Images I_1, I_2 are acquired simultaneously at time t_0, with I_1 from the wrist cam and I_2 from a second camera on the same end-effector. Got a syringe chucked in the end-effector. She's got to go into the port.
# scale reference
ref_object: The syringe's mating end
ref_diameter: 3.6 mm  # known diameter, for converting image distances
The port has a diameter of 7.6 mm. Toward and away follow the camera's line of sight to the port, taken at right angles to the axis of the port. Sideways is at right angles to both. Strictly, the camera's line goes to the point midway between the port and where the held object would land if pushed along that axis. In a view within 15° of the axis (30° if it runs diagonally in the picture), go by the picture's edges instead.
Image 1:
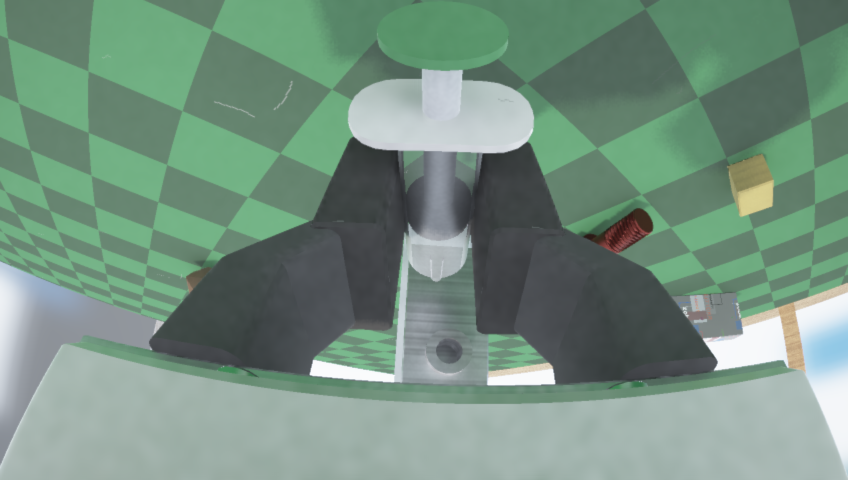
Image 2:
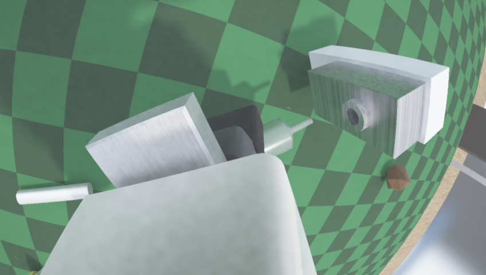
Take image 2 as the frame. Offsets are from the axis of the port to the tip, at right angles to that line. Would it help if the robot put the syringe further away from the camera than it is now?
No
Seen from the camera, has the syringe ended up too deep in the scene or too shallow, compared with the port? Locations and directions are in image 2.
Too deep
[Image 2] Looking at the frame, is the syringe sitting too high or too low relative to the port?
Too high
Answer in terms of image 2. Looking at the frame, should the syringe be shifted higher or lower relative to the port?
Lower
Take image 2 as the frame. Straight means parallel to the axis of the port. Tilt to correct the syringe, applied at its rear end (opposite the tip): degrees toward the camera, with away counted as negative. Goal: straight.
7°
